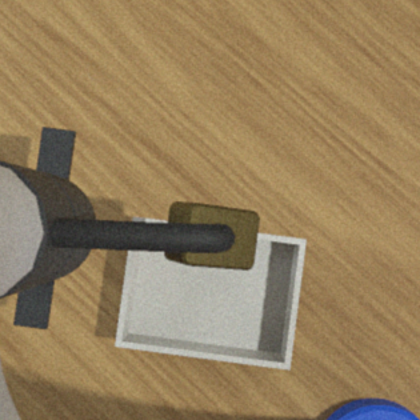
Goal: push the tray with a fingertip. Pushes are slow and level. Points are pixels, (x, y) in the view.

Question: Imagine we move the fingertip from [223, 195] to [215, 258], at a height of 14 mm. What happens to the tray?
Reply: It slides along with almost no turn.

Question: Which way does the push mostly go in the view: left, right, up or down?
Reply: down
